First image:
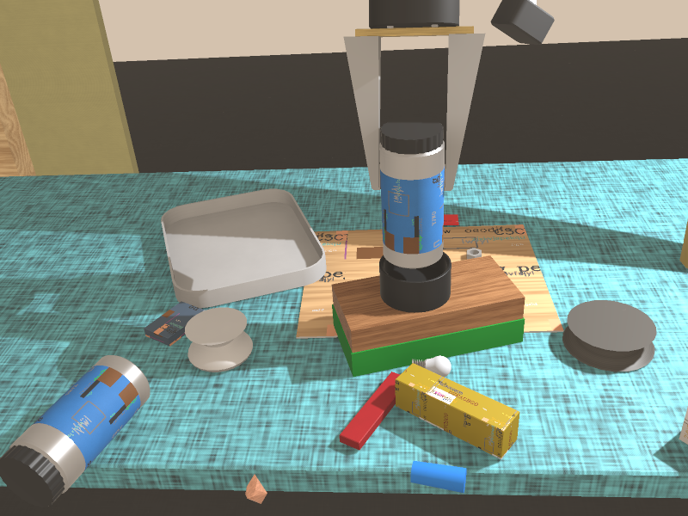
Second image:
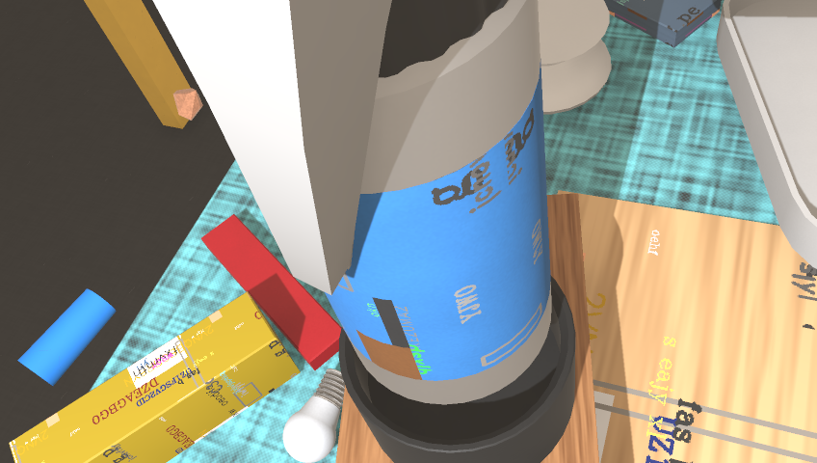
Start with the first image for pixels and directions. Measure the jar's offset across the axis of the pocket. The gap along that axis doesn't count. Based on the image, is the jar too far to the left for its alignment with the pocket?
Yes
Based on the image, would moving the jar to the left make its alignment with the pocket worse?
Yes
